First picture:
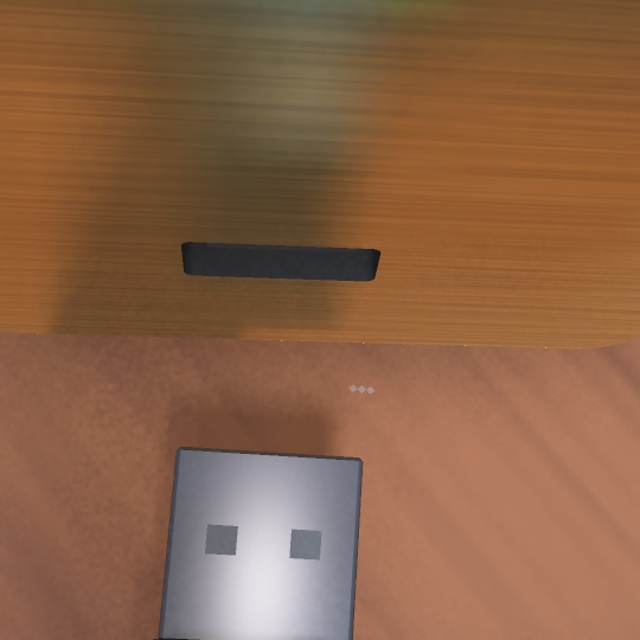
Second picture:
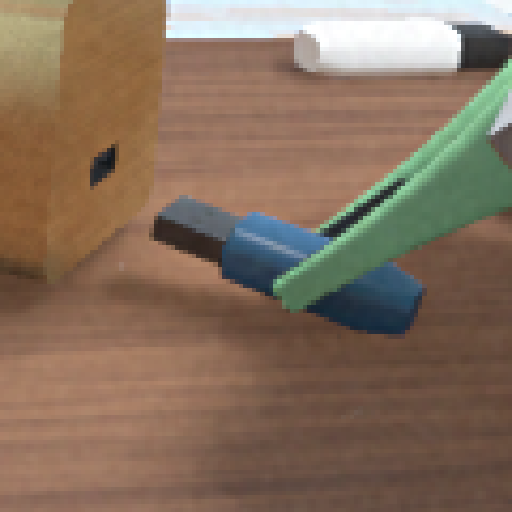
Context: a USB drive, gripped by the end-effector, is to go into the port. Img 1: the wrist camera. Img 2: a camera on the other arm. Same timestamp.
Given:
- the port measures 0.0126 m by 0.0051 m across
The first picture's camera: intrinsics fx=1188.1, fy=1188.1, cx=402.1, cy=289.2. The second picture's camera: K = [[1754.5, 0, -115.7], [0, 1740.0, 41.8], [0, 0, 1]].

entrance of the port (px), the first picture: (281, 262)
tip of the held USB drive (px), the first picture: (270, 455)
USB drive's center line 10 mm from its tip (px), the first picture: (258, 612)
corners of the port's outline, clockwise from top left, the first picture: (180, 241), (382, 249), (373, 281), (184, 275)
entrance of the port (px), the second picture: (103, 165)
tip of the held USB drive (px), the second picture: (165, 216)
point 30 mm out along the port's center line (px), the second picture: (287, 199)
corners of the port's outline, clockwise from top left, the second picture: (91, 160), (118, 141), (115, 170), (88, 190)
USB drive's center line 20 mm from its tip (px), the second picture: (284, 261)
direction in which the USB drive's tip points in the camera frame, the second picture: [-0.85, -0.31, 0.43]
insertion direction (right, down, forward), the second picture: [-0.89, -0.15, 0.43]
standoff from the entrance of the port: 11.1 mm
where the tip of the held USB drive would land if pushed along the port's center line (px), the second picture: (100, 203)
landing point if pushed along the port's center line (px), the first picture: (275, 300)
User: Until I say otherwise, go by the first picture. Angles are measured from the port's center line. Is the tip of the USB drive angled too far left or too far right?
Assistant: Too far right
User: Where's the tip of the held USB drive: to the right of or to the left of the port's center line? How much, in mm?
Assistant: left, 0.3 mm
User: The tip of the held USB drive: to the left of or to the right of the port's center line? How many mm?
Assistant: left, 0.3 mm
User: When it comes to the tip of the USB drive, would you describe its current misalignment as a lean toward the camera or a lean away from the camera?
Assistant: Toward
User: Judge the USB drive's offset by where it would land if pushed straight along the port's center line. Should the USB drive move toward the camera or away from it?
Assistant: toward
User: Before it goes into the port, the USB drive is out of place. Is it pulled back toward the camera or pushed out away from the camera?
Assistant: Pushed out
